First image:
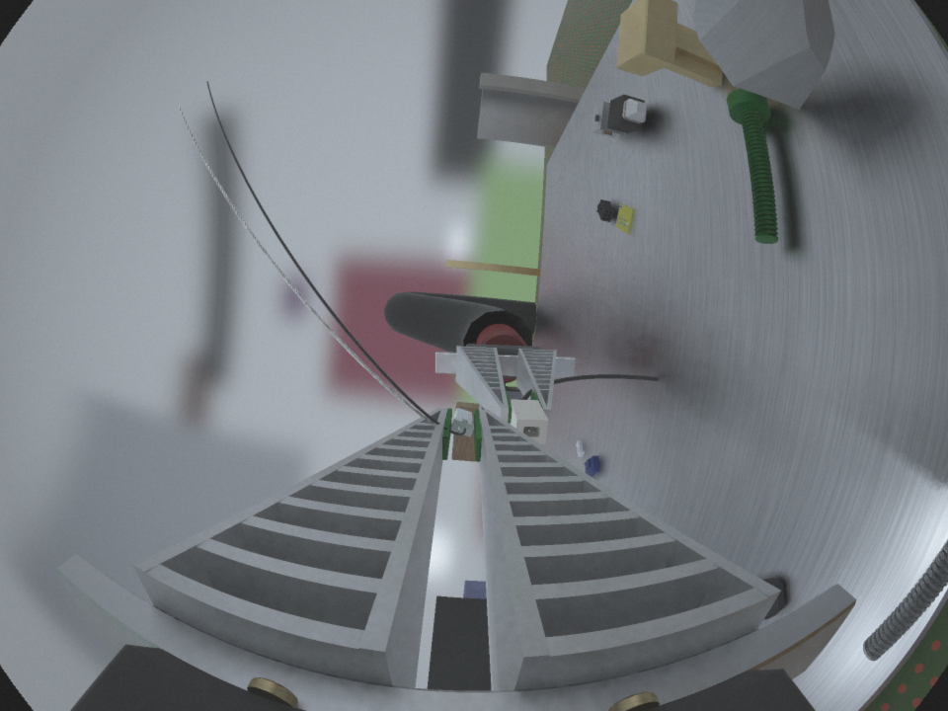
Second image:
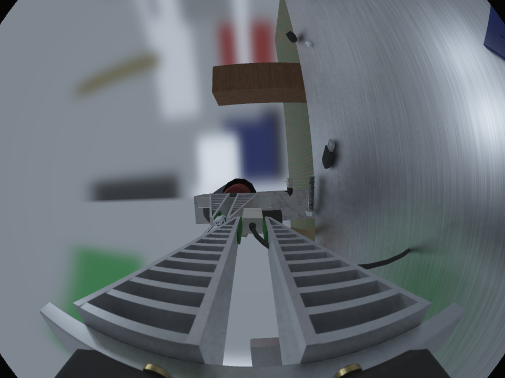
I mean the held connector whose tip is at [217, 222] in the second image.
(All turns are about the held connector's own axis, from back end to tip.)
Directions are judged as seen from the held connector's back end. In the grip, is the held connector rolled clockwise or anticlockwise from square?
Clockwise
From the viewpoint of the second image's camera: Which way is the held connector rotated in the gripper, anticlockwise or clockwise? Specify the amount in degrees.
Anticlockwise, 16 deg
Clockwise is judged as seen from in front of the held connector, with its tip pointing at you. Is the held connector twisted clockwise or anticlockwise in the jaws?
Anticlockwise
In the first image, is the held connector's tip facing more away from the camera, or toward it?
Away
